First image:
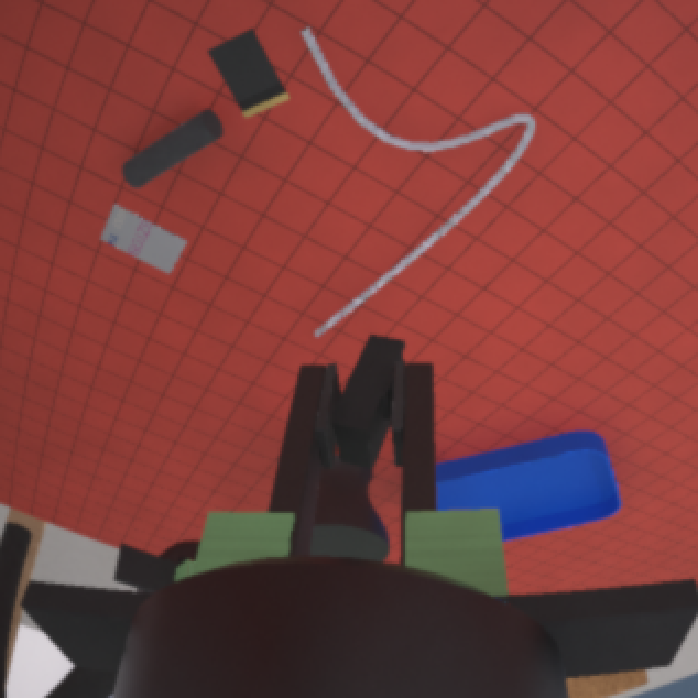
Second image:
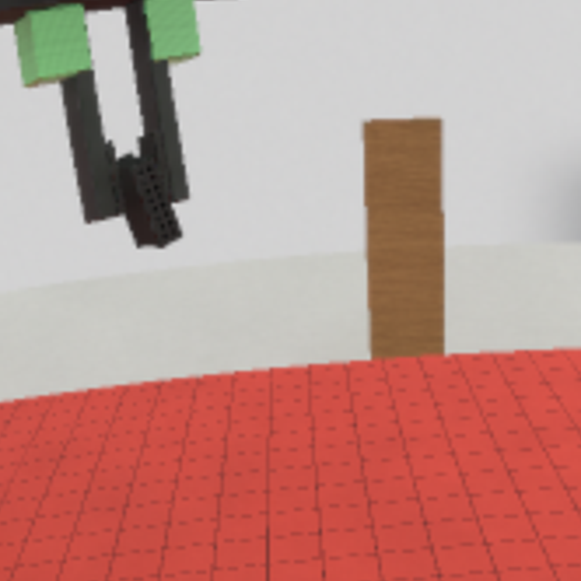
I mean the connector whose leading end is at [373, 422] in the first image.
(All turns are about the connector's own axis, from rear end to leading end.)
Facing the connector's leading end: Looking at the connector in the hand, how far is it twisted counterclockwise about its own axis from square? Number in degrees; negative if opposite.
16
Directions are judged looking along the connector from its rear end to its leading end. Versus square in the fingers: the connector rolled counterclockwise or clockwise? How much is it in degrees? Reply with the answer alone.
16° clockwise
